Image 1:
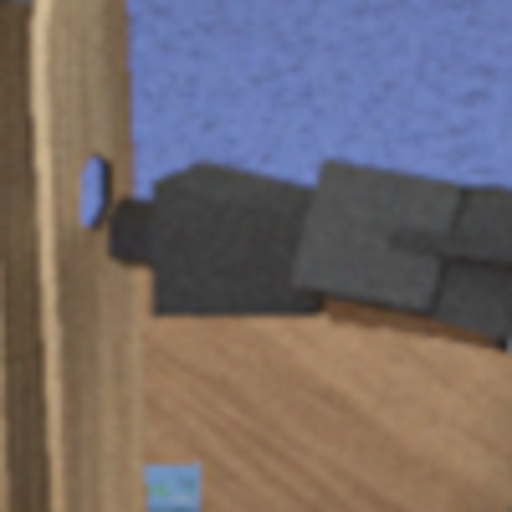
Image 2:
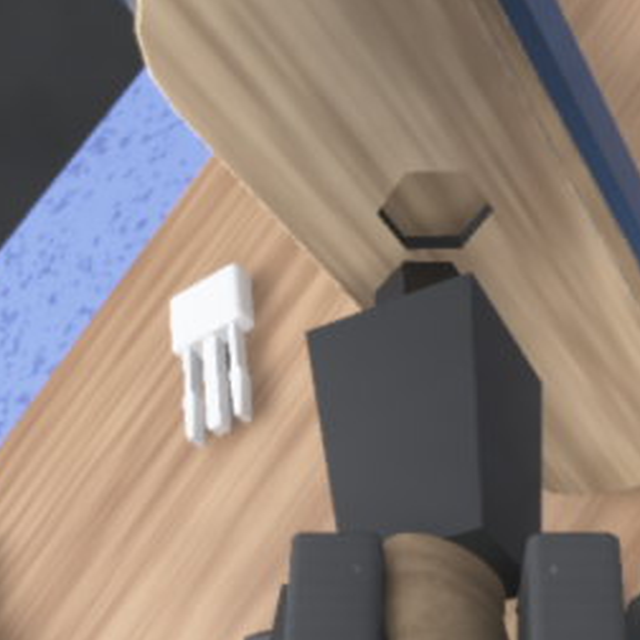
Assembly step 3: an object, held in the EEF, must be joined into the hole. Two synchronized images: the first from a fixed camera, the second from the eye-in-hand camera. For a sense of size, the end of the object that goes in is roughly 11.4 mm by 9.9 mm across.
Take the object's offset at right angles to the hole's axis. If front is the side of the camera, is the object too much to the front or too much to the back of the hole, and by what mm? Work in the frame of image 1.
Too much to the front, 3 mm.
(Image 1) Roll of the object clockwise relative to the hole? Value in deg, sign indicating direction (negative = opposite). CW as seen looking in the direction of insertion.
4
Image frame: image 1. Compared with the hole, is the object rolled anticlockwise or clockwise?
clockwise
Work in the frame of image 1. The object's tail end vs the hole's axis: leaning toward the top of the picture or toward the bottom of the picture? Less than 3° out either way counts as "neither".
neither
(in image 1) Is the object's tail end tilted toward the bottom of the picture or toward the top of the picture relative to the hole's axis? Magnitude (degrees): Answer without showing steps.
1° down
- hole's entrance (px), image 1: (96, 192)
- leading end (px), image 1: (119, 231)
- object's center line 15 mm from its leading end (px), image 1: (206, 241)
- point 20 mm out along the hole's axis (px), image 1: (212, 202)
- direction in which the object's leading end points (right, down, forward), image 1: [-0.90, -0.13, 0.41]
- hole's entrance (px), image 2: (435, 211)
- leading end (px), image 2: (424, 289)
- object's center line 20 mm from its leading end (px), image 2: (435, 435)
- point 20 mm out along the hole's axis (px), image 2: (447, 350)
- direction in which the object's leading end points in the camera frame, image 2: [-0.06, -0.88, 0.48]
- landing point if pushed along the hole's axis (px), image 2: (421, 252)
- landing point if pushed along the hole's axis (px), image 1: (85, 227)
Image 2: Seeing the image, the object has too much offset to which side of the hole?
The left
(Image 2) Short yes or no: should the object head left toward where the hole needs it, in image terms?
No
